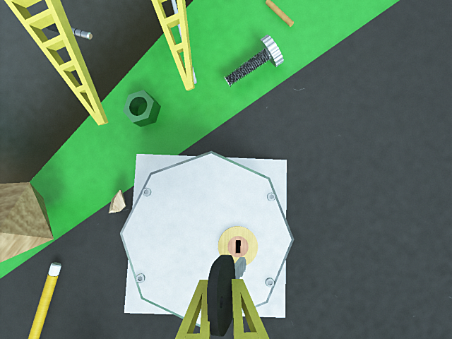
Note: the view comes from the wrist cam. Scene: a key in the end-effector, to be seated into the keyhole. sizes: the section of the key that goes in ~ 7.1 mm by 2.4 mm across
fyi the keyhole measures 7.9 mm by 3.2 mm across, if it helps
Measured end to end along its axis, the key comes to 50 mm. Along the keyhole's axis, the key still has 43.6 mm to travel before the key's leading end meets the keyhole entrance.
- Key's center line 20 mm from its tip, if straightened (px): x=247, y=270
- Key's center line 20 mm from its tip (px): x=233, y=277
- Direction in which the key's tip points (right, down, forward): [0.26, -0.01, 0.96]
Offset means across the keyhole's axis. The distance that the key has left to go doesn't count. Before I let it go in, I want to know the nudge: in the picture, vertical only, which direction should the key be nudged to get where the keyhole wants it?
Up
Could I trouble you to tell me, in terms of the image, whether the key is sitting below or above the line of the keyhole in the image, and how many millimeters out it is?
Below, 3 mm
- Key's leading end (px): x=243, y=262
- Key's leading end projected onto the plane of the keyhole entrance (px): x=237, y=251
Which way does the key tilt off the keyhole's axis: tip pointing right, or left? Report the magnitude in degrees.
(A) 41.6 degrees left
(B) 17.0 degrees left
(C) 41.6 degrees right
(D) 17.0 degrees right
D
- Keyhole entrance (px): x=238, y=246
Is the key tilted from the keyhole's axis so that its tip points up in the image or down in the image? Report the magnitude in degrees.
Up, 8.3 degrees
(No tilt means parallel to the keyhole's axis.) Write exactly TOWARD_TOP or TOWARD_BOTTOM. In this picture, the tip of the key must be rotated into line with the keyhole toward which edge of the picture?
TOWARD_BOTTOM
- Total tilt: 19.0 degrees
